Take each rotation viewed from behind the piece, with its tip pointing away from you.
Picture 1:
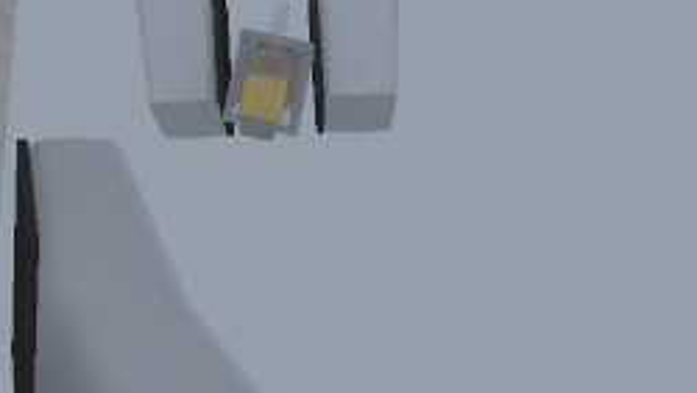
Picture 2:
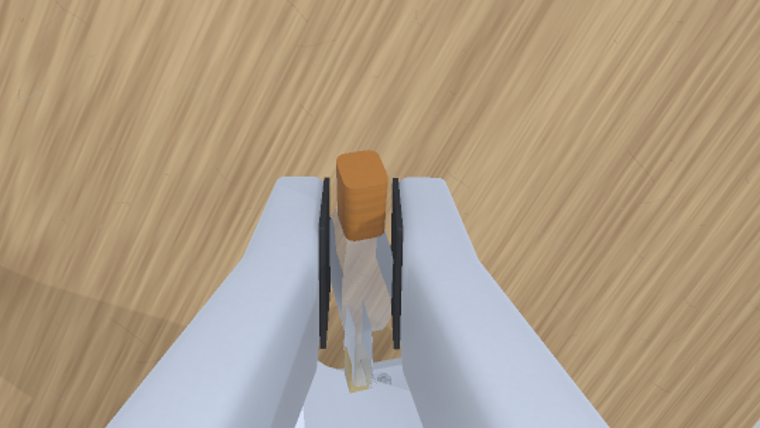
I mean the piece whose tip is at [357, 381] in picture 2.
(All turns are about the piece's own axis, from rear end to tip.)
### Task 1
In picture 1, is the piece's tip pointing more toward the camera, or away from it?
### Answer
Toward
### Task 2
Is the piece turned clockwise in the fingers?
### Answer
No
